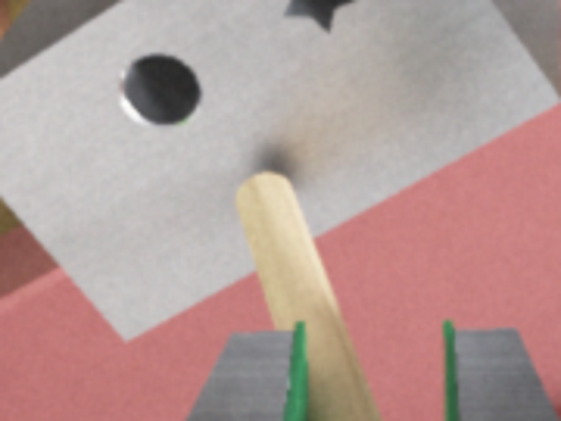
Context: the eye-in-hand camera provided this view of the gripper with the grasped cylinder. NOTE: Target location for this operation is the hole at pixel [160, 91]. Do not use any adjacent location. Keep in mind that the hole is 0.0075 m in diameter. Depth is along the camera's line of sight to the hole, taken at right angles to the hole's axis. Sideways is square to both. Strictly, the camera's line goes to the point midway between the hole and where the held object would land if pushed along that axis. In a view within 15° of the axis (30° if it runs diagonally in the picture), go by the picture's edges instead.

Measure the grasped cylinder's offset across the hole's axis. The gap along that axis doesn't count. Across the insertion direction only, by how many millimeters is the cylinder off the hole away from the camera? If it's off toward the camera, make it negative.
+4.9 mm
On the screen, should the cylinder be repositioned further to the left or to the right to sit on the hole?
It should be repositioned further to the left.
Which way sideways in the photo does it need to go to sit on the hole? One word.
left
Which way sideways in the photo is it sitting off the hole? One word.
right
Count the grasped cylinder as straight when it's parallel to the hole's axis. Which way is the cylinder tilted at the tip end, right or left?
Left
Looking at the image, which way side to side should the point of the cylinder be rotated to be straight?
Right
